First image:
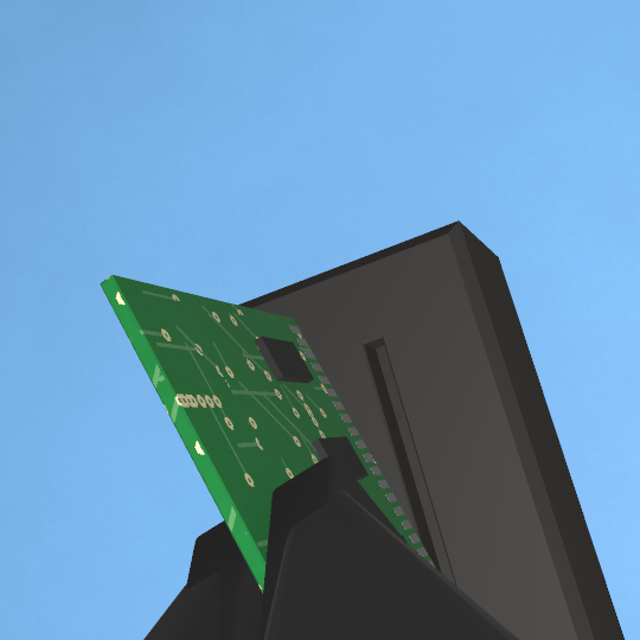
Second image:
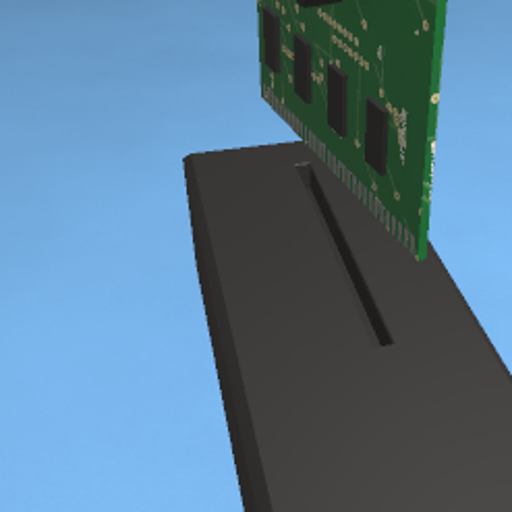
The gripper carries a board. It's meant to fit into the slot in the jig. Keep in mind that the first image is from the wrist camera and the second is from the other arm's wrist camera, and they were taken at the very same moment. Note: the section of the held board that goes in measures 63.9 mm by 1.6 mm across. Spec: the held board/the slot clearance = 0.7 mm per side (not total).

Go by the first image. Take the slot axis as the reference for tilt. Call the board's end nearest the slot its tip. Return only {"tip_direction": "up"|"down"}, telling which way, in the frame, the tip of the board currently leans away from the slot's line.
{"tip_direction": "up"}
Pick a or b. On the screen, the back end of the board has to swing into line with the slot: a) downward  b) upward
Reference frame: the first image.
b
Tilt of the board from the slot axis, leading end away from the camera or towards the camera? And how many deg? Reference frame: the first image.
1° away
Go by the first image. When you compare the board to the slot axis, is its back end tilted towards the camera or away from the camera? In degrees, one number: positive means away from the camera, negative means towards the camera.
-1
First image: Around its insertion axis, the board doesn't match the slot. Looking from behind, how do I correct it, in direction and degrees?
Clockwise by 13°
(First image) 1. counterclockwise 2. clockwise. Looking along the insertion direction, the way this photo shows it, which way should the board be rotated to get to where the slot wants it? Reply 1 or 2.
2
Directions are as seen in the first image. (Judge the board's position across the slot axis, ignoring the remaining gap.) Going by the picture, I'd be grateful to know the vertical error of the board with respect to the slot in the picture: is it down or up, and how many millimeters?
Up, 5 mm
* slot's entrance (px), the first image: (436, 557)
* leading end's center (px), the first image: (405, 525)
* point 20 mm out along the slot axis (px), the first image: (394, 567)
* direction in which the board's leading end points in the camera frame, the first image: [0.32, 0.08, 0.94]
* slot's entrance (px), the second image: (336, 240)
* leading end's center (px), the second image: (332, 168)
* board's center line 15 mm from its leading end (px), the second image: (333, 92)
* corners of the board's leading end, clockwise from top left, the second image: (263, 99), (270, 98), (422, 255), (413, 258)
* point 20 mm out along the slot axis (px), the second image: (334, 142)
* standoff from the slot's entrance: 12 mm
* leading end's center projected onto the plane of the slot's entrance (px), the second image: (334, 227)
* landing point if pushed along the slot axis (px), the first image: (430, 522)
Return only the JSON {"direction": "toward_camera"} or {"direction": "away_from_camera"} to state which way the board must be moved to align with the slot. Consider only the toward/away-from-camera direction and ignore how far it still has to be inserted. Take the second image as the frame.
{"direction": "toward_camera"}
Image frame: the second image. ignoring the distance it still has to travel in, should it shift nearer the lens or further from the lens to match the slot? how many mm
nearer the lens, 5 mm
